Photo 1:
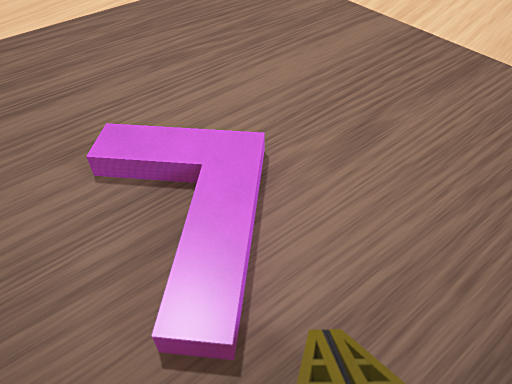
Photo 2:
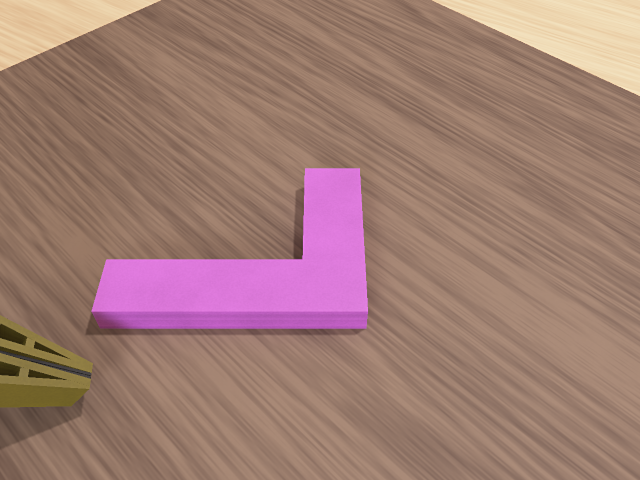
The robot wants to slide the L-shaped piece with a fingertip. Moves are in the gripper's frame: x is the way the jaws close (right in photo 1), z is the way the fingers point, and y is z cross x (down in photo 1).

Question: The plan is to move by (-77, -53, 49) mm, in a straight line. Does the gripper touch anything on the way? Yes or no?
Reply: Yes
